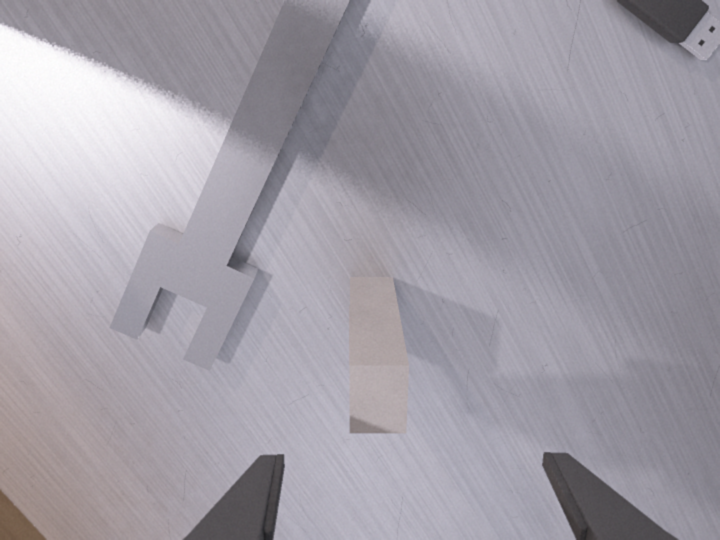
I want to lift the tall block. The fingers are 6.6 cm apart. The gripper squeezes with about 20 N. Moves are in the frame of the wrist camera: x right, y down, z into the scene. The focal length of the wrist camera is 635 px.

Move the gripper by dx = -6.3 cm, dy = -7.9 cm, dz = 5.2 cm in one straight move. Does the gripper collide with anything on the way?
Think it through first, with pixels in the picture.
Path of the gripper's tip: (413, 459) to (215, 180)
Height above the table: 10.5 cm to 2.9 cm
Nothing is in the way.
Answer: No

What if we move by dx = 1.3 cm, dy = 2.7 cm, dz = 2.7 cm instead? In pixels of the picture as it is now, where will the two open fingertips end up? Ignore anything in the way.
(337, 522) and (558, 520)

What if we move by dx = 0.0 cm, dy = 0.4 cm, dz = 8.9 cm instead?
(311, 402) and (478, 401)

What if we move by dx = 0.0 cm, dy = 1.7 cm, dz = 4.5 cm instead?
(301, 470) and (502, 469)

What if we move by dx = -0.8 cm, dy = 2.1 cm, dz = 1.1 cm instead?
(258, 523) and (500, 521)

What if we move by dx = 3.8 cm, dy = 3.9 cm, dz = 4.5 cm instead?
(417, 538) and (619, 536)

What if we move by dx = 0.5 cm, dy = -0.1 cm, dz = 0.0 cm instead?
(303, 456) and (561, 454)

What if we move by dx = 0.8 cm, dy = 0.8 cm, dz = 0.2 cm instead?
(317, 488) and (571, 486)

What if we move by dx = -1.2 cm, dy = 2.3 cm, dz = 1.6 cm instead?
(247, 527) and (482, 524)
